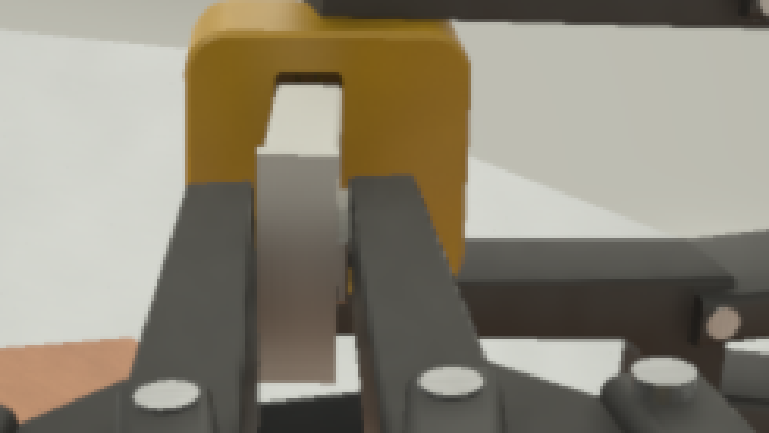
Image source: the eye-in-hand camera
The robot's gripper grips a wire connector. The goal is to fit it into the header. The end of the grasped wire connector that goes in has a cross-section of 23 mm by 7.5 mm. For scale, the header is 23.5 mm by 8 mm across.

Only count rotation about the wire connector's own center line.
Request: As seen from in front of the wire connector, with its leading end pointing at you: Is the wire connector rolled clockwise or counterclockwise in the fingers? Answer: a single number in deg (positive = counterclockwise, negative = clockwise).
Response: 3
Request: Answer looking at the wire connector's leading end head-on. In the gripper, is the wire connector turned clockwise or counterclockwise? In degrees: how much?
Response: counterclockwise, 3°
